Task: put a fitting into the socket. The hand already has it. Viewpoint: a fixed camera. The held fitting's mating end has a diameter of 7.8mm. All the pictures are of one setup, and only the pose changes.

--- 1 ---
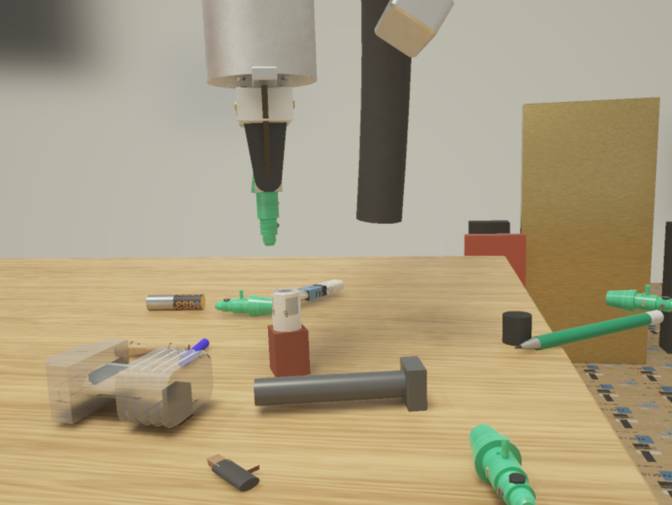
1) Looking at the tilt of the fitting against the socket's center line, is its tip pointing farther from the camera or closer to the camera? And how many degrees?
0°
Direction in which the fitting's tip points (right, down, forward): [0.03, 0.99, 0.16]

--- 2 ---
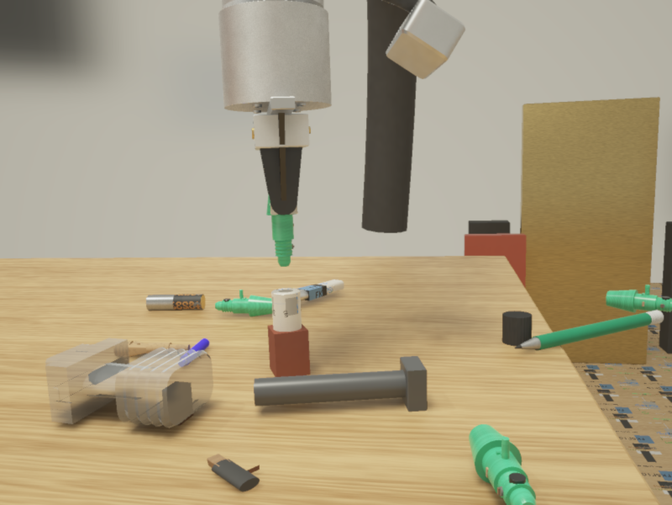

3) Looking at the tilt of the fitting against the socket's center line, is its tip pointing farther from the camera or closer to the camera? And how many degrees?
0°
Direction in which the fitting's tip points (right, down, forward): [0.03, 0.99, 0.16]

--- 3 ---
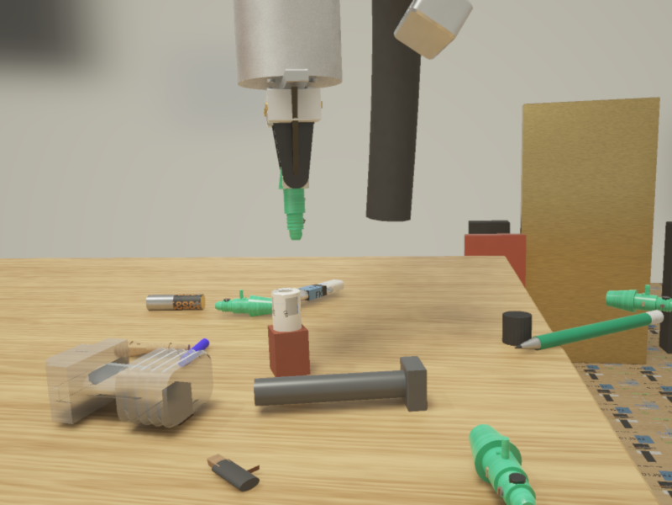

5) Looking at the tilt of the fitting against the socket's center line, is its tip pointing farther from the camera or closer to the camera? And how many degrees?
Closer, 5°
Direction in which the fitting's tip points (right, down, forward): [0.04, 1.00, 0.07]
